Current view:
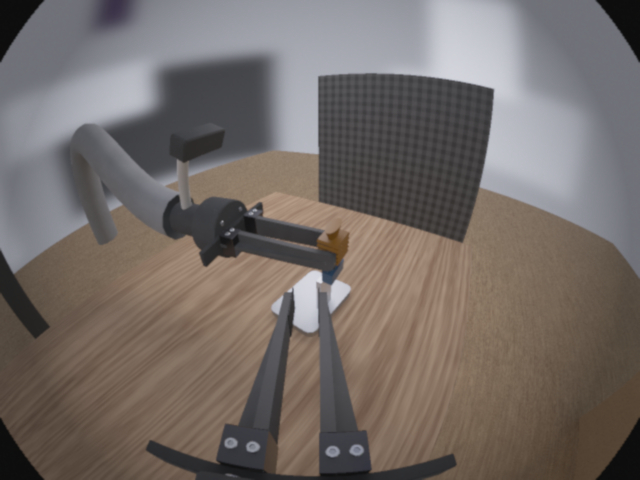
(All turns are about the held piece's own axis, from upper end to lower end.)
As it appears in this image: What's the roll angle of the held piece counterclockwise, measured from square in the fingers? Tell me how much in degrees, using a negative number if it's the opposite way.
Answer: -12
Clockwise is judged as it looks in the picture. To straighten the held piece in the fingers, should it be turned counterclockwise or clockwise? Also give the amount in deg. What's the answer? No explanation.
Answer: Counterclockwise, 12 deg
